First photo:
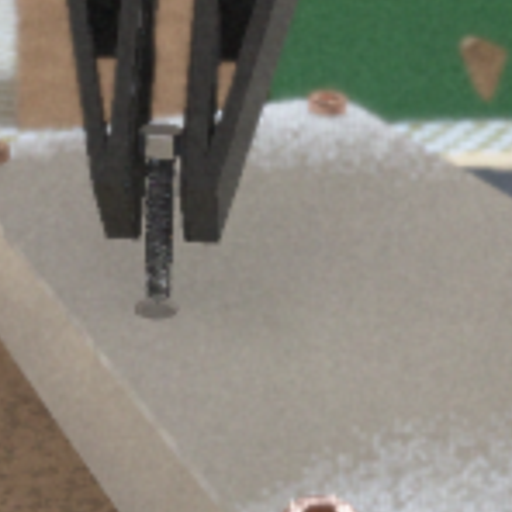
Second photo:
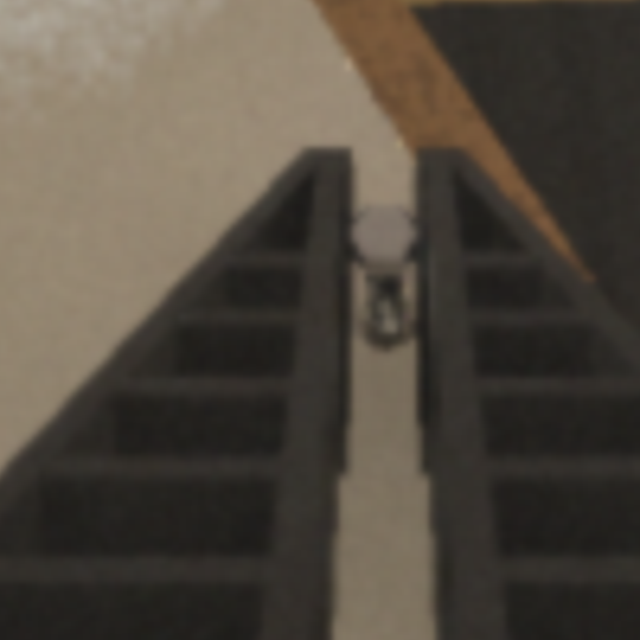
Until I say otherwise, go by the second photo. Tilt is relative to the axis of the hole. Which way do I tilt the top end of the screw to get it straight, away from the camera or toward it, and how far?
Away from the camera, 3 degrees
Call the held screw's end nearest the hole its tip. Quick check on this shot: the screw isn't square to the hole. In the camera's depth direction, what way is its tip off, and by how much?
Away from the camera, 3°
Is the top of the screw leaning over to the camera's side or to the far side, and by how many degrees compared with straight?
To the camera's side, 3 degrees.
